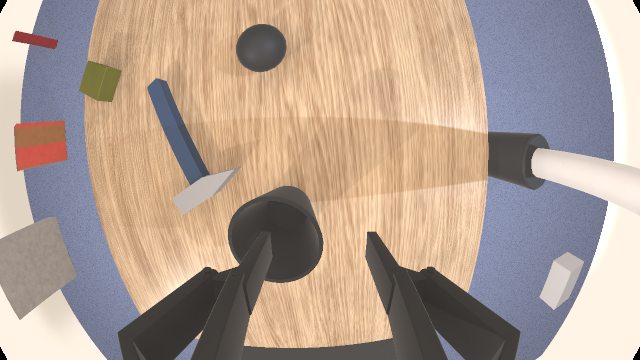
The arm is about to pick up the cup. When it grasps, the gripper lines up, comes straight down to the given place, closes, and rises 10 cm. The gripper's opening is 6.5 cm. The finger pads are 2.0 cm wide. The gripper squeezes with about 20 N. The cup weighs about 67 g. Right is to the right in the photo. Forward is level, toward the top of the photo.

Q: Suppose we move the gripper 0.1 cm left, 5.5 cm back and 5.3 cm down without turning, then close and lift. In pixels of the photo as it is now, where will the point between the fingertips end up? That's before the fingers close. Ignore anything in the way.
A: [317, 268]

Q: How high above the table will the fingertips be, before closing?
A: 6.2 cm

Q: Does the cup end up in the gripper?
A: No.
